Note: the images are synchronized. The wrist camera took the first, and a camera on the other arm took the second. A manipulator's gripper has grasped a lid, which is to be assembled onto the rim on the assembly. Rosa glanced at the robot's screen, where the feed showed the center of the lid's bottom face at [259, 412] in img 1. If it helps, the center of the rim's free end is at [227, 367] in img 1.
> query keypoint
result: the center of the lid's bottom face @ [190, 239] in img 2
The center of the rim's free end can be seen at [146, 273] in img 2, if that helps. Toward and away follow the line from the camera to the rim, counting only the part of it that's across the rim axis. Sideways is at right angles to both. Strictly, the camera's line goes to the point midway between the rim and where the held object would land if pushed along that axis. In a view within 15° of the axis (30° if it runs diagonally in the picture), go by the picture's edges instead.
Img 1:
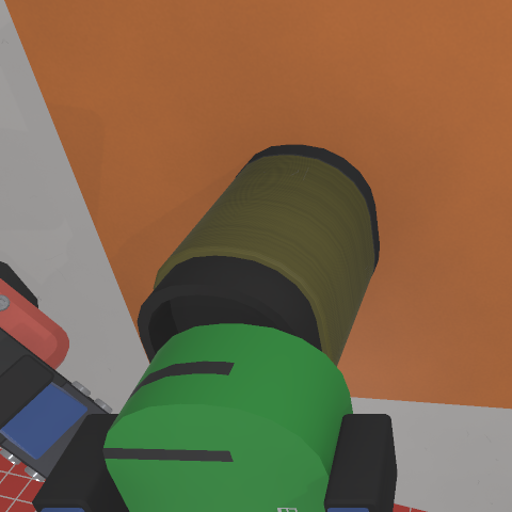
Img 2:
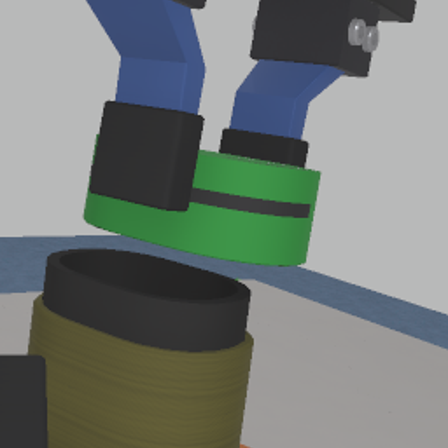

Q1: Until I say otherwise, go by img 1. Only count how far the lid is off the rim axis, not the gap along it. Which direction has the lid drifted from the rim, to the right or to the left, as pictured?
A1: It has drifted to the right.
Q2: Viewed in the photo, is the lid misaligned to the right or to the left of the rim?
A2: Right
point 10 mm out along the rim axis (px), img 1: [204, 406]
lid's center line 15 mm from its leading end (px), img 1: [232, 481]
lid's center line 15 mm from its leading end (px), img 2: [202, 166]
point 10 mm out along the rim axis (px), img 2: [152, 224]
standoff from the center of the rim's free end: 7.1 mm
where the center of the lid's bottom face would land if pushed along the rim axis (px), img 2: [186, 273]
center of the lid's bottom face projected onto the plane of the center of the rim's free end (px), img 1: [272, 384]
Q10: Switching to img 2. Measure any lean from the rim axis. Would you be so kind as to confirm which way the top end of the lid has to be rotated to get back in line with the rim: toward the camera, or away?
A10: Toward
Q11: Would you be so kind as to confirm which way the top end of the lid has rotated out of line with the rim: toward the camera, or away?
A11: Away
